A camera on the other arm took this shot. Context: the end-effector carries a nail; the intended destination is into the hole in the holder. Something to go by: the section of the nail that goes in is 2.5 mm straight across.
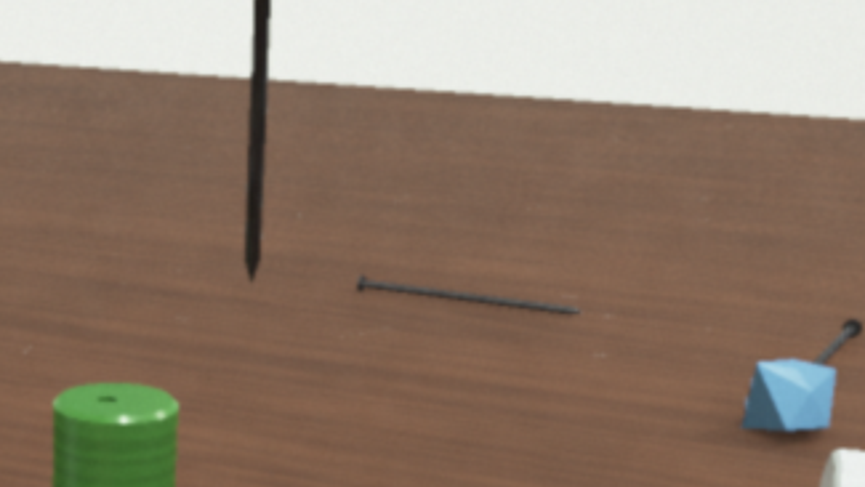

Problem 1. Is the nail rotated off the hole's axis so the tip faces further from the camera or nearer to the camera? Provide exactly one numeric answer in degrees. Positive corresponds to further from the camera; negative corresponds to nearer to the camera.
13.9
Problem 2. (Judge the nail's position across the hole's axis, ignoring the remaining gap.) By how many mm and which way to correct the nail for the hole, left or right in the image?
22 mm left
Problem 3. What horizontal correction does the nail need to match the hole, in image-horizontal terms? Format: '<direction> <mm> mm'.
left 22 mm
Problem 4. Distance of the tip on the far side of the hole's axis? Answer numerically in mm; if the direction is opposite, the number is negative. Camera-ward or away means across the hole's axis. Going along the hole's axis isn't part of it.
3
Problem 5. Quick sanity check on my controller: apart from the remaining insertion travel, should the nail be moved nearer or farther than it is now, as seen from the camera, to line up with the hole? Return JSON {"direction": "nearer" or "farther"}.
{"direction": "nearer"}
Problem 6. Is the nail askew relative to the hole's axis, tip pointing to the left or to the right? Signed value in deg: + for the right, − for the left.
1.5
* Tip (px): x=251, y=281
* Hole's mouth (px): x=106, y=399
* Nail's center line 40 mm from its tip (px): x=261, y=22
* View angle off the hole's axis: 73.0°
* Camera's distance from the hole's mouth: 25.8 cm
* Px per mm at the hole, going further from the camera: 1.9
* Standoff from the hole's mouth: 19 mm
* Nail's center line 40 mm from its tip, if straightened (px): x=266, y=8
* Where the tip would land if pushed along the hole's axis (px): x=245, y=398
